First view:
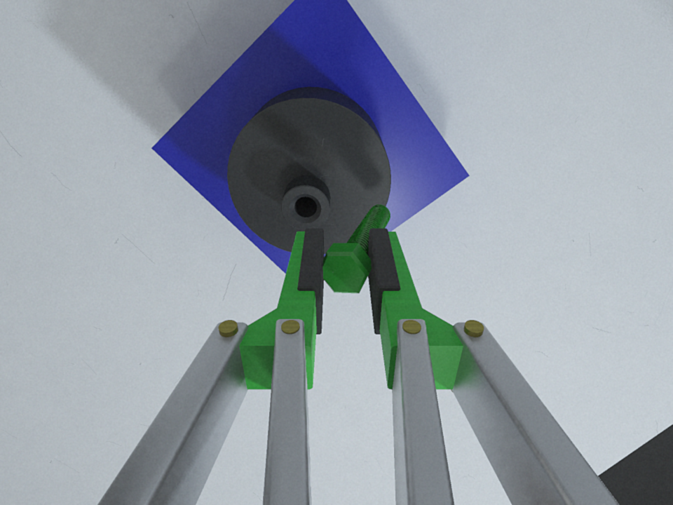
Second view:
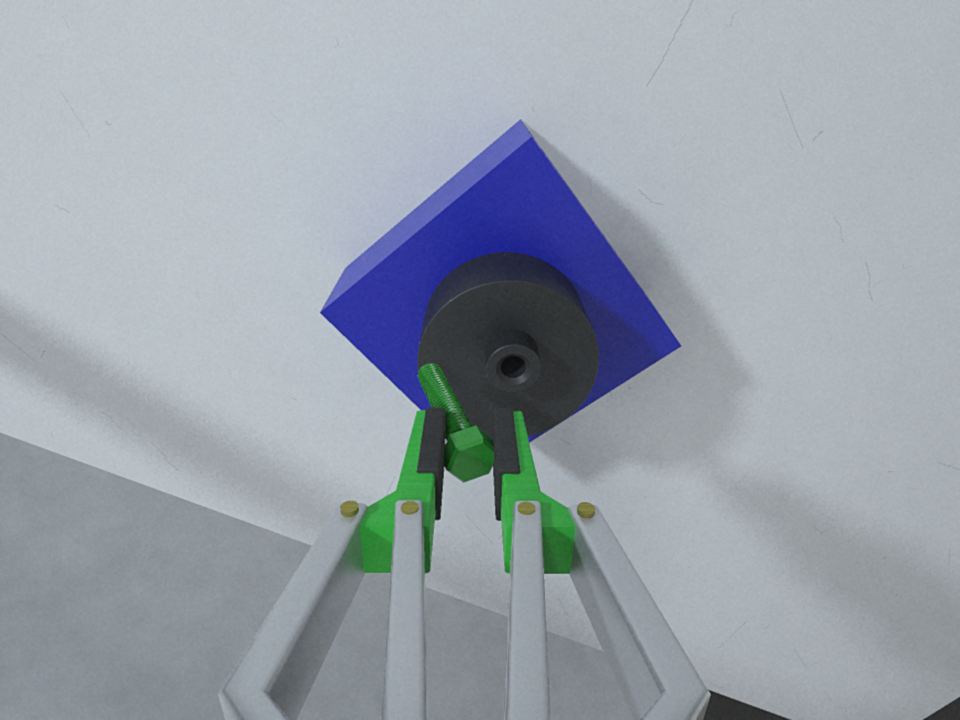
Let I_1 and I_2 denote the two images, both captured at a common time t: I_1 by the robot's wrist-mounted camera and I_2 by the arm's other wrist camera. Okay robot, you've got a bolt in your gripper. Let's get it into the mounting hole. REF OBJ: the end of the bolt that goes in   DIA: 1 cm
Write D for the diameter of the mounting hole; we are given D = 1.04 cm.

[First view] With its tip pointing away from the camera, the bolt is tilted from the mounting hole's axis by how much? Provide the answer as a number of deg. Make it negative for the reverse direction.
3

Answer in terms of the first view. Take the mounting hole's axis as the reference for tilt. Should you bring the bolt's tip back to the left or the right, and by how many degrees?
The left, 18°

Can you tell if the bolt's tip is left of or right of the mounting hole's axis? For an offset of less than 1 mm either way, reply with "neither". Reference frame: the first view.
Right

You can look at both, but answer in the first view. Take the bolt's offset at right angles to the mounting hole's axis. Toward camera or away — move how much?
1.7 mm toward the camera.

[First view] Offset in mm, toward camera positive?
-1.7 mm
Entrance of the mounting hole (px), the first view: (305, 208)
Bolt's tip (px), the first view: (380, 214)
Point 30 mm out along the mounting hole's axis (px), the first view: (300, 240)
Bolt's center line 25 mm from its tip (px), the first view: (365, 237)
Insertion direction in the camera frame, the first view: [0.00, -0.50, 0.87]
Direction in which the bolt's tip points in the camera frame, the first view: [0.32, -0.44, 0.84]
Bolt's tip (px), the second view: (429, 373)
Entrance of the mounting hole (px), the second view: (513, 369)
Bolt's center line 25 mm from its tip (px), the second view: (447, 409)
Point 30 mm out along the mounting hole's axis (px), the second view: (518, 411)
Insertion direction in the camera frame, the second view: [-0.01, -0.49, 0.87]
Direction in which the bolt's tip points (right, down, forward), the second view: [-0.33, -0.49, 0.81]
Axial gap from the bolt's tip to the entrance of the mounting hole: 4.7 mm
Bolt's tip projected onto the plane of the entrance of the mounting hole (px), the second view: (430, 367)
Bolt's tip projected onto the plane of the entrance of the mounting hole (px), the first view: (379, 210)

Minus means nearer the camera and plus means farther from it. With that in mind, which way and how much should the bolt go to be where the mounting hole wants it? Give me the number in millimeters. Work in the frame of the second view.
+0.8 mm
